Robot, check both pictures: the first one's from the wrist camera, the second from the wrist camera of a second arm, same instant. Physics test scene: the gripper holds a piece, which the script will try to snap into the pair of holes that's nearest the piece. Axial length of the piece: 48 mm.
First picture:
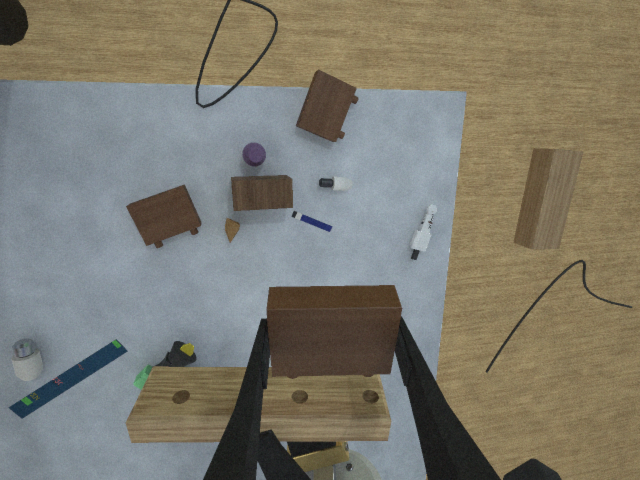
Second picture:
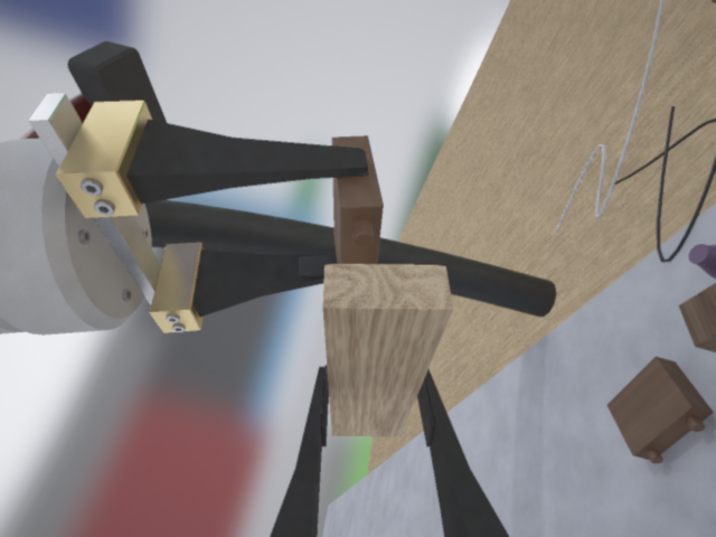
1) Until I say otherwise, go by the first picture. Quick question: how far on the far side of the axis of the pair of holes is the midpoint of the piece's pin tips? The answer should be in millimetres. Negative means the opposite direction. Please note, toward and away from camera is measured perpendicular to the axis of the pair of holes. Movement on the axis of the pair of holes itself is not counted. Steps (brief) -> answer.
The first picture: leading end at (330, 372), pair of holes at (335, 396)
The second picture: leading end at (361, 273), pair of holes at (364, 307)
Let g be the gap along the axis, d the offset away from the first picture's camera, and s the offset to the right in the first picture
s ≈ -3.4 mm
In the first picture it looks 10.3 mm out along the axis: 0.66 g + 0.76 d + 0.01 s = 10.3
In the second picture it looks -0.8 mm across the axis (right is positive): 1.0 d - 0.08 s = -0.8
Solving: g = 16.9 mm, d = -1.1 mm
Answer: -1.1
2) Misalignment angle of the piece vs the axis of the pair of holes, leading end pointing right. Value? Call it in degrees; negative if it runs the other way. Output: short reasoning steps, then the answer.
Leading end at (330, 372)
30 mm back along its center line: (332, 327)
If it were straight, that would be at (333, 322)
The difference has a component of 1.2 px left
At about 2.28 px/mm, that's 1.2 / 2.28 = 0.5 mm
Its tail end leans asin(0.5 / 30) = 1° that way, so its leading end points right
Answer: 1
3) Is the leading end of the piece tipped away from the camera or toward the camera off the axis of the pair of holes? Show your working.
Leading end at (330, 372)
30 mm back along its center line: (332, 327)
If it were straight, that would be at (333, 322)
The difference has a component of 4.7 px toward the camera
At about 1.47 px/mm, that's 4.7 / 1.47 = 3.2 mm
Its tail end leans asin(3.2 / 30) = 6° that way, so its leading end points away from the camera
Answer: Away
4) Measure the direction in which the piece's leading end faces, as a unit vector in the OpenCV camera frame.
[-0.01, 0.85, 0.53]
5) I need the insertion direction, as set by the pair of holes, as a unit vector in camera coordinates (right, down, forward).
[-0.03, 0.90, 0.44]
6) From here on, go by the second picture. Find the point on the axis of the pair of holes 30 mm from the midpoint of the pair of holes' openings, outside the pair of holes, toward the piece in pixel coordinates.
(363, 240)
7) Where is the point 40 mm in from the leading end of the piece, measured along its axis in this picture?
(350, 200)
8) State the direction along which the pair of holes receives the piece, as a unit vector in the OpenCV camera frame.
[0.00, 0.80, -0.60]
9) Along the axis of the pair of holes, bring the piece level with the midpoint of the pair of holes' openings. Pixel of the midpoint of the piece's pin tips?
(362, 312)
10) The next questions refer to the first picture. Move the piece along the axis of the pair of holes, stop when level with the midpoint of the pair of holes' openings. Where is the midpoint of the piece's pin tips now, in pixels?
(328, 397)
